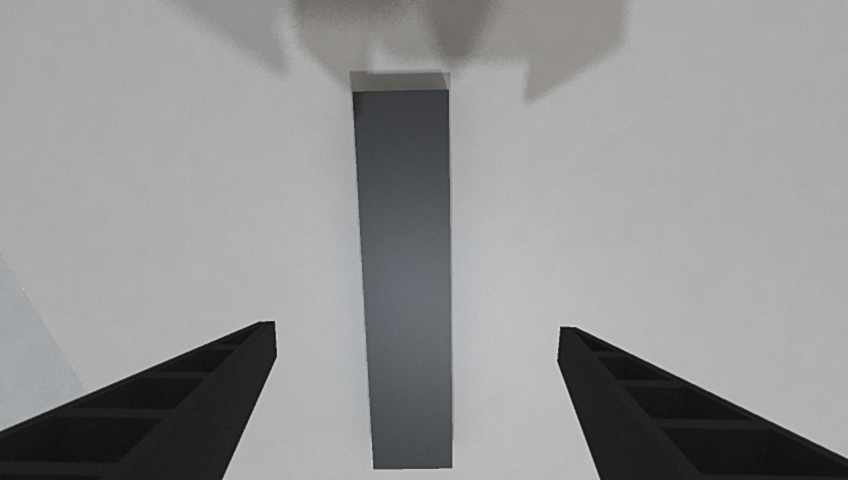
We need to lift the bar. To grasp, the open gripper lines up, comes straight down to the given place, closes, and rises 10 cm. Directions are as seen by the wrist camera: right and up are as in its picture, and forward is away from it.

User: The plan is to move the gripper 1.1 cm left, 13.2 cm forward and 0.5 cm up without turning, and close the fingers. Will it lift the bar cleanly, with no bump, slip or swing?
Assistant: Yes

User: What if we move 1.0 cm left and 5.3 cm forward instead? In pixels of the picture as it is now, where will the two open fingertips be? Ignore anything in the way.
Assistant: (289, 310) and (490, 314)

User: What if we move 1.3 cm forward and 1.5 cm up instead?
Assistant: (289, 272) and (546, 276)

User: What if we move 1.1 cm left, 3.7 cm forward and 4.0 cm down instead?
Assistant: (272, 445) and (491, 449)
